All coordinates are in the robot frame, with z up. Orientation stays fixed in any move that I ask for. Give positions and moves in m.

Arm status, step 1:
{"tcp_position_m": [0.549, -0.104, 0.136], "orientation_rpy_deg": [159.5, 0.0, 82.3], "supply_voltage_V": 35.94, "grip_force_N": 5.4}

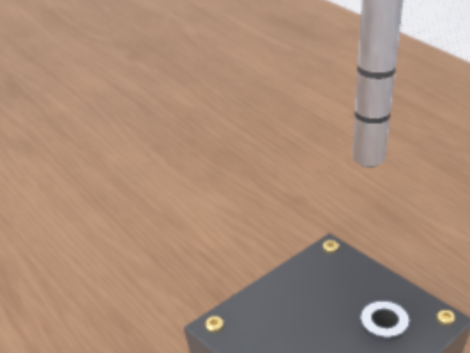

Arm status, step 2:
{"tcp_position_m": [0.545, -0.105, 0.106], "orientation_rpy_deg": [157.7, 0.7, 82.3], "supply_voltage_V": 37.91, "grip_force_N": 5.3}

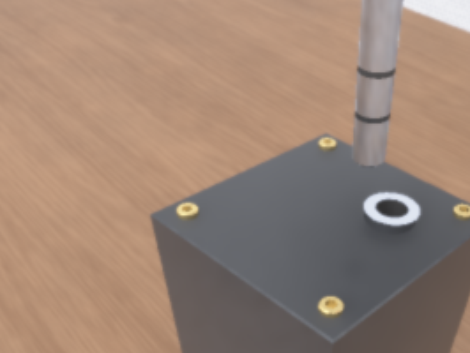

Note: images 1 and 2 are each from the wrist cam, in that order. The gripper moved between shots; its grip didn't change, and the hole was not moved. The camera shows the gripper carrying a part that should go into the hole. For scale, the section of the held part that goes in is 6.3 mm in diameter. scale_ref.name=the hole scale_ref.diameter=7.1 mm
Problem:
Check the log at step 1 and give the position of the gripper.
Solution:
[0.549, -0.104, 0.136]

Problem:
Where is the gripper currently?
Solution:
[0.545, -0.105, 0.106]

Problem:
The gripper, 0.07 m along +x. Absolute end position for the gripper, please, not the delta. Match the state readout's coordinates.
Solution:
[0.615, -0.105, 0.106]
